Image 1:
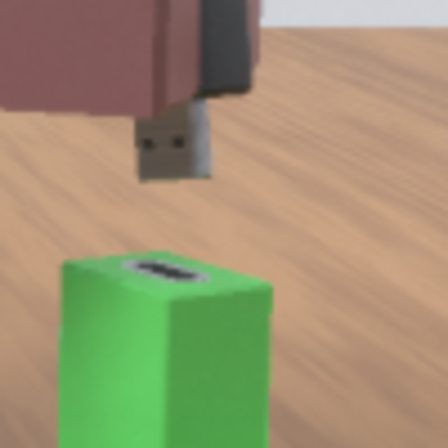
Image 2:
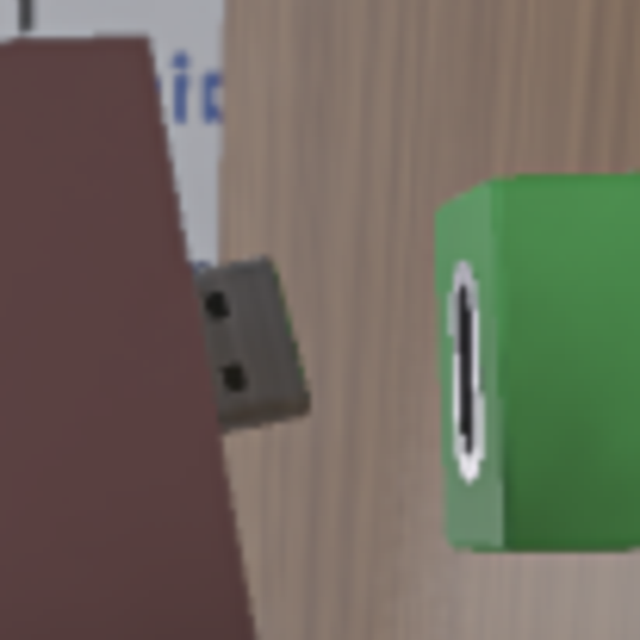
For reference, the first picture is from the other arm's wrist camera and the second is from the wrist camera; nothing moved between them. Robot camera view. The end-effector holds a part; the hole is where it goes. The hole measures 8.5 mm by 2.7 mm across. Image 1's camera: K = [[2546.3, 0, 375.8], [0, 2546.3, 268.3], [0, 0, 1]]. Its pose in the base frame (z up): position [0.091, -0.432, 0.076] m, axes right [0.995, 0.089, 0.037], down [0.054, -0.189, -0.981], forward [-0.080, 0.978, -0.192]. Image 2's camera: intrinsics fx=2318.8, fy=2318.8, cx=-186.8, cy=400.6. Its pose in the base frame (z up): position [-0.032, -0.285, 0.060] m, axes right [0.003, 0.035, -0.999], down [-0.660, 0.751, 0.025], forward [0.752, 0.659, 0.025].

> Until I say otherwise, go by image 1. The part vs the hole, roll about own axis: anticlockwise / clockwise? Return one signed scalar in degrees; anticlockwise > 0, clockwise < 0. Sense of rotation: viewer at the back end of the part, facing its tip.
11.8
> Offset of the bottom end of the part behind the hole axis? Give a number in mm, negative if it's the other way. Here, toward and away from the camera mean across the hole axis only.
-1.9
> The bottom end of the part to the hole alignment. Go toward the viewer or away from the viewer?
away
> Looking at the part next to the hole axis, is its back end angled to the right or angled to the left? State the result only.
left
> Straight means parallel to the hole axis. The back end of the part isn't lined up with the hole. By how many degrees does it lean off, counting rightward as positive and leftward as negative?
-5.6°
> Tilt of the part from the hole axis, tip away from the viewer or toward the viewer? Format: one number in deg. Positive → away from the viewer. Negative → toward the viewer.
-8.9
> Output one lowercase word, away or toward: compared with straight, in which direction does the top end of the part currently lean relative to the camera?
away
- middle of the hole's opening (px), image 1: (165, 271)
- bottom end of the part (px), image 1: (175, 180)
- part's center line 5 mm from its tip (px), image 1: (171, 123)
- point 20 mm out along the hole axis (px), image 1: (170, 48)
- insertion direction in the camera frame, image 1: [-0.04, 0.98, 0.19]
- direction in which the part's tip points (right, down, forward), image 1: [0.07, 1.00, 0.05]
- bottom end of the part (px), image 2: (290, 334)
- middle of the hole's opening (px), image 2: (466, 370)
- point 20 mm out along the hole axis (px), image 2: (55, 381)
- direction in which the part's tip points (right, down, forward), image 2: [0.98, -0.21, -0.02]
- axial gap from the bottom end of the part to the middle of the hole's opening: 8.6 mm
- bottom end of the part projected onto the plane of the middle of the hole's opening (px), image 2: (467, 330)
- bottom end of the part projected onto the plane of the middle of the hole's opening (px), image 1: (173, 275)
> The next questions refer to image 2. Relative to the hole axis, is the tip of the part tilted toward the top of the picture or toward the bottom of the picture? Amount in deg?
10.5 degrees up
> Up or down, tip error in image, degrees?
Up 10.5°
